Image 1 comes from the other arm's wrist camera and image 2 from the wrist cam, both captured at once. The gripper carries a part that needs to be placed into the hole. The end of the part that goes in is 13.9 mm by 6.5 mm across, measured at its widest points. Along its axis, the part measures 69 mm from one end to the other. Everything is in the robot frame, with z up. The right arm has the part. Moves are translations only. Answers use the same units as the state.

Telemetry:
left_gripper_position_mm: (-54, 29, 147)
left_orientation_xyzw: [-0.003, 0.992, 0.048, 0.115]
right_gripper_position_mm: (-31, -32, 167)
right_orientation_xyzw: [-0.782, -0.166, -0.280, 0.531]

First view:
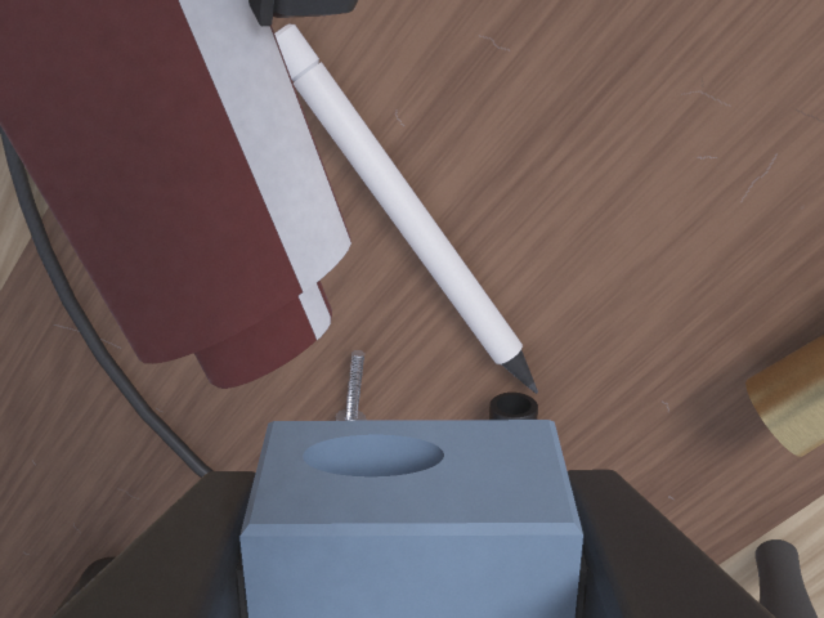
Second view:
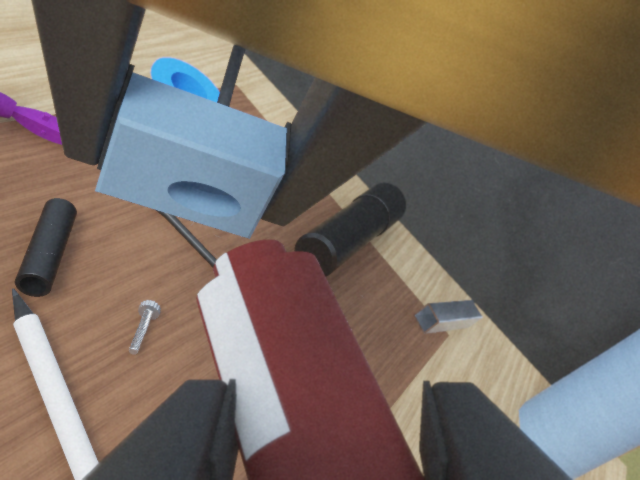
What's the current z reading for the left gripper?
147 mm
